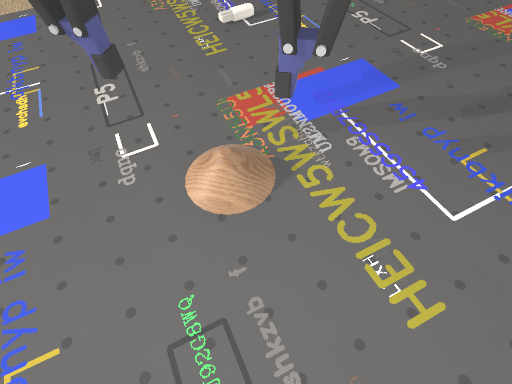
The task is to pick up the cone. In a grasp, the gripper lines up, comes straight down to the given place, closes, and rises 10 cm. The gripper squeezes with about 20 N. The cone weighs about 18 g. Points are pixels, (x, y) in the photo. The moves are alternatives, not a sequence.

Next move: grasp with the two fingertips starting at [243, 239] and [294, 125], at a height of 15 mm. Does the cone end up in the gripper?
No

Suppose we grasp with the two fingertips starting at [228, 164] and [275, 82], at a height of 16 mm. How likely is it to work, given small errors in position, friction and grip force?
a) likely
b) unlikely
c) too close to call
b
